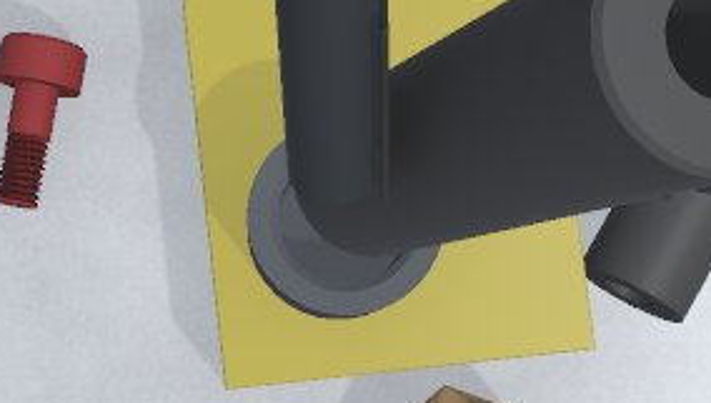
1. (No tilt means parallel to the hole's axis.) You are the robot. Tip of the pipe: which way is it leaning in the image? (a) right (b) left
b
